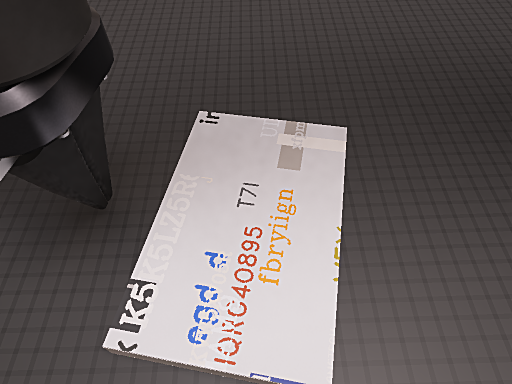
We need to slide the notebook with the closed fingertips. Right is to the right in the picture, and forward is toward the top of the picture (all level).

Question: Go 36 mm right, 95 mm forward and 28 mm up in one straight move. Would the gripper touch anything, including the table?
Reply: No
